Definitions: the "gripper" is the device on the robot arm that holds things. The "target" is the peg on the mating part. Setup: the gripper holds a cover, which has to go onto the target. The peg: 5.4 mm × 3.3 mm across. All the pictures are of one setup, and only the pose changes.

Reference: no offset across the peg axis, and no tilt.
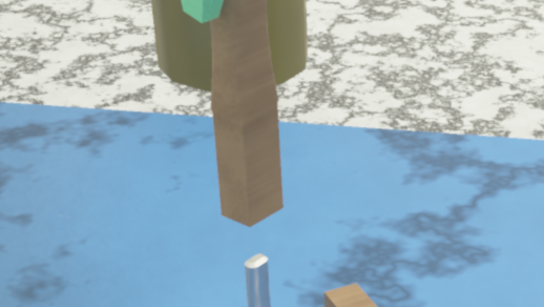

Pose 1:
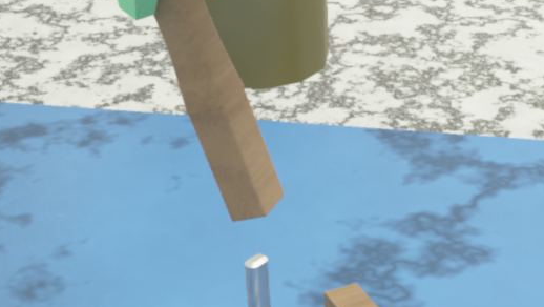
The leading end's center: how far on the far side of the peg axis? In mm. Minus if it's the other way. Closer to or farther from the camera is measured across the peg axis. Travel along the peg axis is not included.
0
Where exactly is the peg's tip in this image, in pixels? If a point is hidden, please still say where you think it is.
[255, 258]

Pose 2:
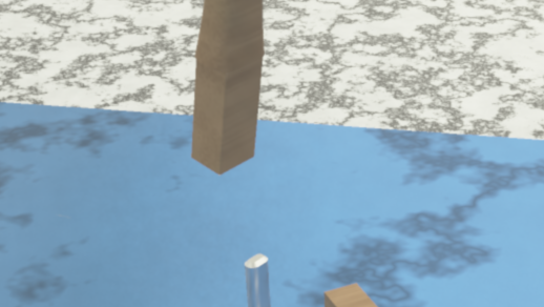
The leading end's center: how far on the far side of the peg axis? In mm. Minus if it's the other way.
5
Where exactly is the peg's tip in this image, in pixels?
[255, 258]

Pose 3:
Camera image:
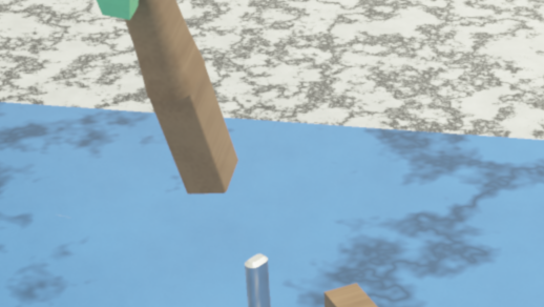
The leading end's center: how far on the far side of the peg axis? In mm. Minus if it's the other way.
-2
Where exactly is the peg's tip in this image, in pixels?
[255, 258]

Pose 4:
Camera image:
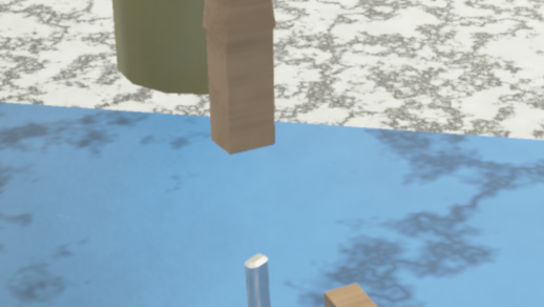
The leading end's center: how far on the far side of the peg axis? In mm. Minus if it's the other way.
1
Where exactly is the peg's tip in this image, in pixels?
[255, 258]

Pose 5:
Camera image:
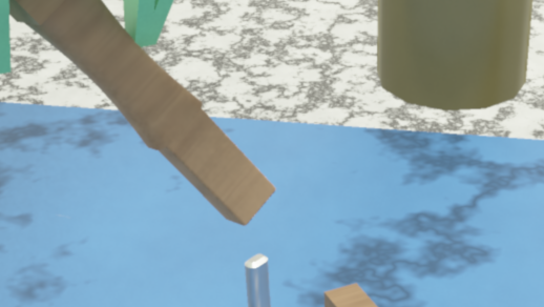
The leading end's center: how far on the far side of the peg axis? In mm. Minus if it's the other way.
2
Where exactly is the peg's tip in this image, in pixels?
[255, 258]

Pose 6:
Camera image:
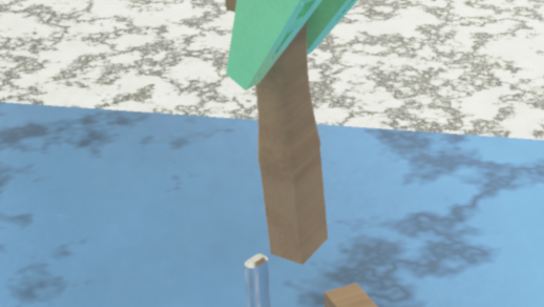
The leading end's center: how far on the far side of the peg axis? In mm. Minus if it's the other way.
1
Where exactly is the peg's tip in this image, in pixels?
[255, 258]

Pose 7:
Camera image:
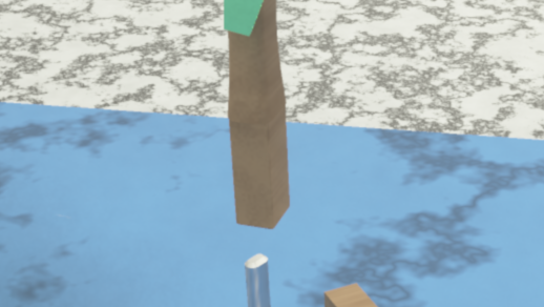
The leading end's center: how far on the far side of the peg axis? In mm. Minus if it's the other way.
2
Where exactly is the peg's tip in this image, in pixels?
[255, 258]
